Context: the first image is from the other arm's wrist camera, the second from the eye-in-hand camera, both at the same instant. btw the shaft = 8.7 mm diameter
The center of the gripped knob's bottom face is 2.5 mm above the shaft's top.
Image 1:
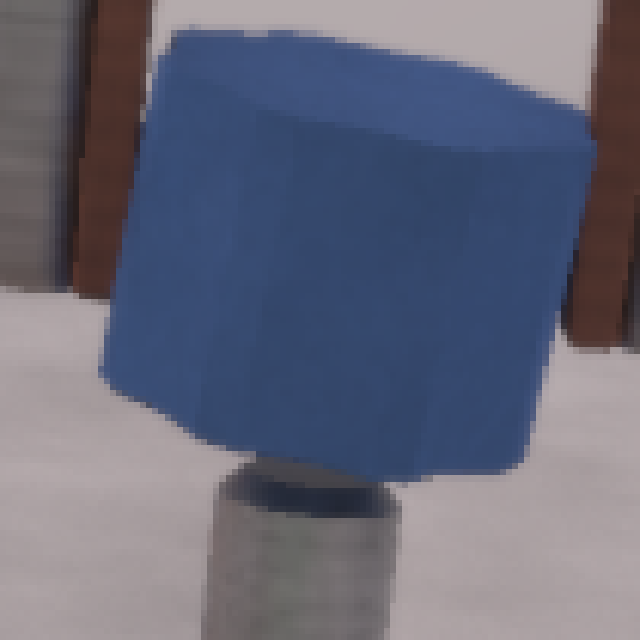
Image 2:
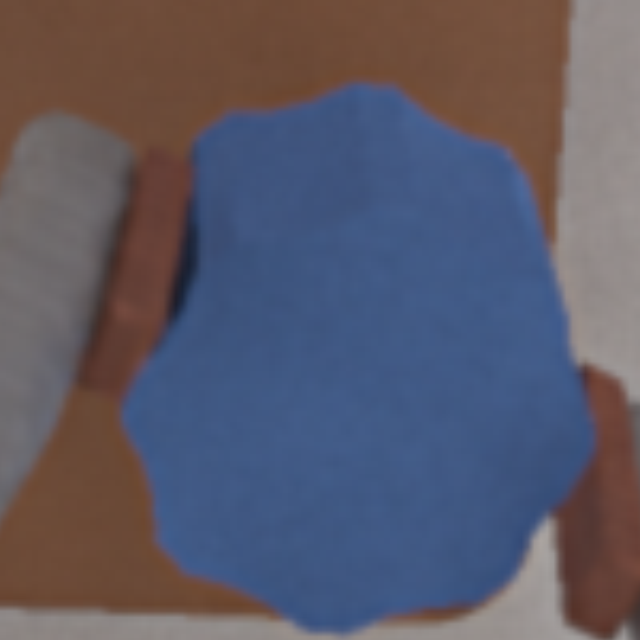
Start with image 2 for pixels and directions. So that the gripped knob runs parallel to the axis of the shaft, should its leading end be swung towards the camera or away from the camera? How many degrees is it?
away, 8°
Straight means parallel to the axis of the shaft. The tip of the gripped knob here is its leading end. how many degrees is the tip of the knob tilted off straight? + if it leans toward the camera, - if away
+8°
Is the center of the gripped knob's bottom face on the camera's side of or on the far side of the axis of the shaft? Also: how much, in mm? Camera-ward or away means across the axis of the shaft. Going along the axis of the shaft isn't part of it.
camera's side, 3.3 mm
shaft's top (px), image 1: [311, 472]
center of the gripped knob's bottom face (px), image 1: [313, 403]
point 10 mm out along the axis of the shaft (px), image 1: [336, 259]
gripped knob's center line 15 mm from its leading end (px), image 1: [377, 98]
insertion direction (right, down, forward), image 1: [-0.10, 0.98, 0.19]
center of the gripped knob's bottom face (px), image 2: [340, 280]
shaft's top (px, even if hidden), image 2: [307, 332]
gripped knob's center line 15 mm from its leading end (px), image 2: [359, 422]
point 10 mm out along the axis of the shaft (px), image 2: [311, 397]
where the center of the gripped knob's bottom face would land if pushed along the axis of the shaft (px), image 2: [339, 266]
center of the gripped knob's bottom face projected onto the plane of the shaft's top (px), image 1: [307, 455]
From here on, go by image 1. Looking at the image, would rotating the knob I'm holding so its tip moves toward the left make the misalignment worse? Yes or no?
Yes
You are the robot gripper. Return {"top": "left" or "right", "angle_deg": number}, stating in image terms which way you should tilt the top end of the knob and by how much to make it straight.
{"top": "left", "angle_deg": 5}
